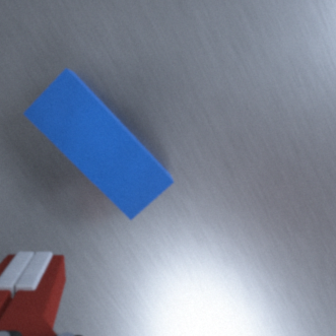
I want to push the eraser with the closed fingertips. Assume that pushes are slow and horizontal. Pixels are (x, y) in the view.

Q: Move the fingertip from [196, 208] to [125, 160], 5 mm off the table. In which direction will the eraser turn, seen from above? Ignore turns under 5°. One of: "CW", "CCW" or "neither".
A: neither
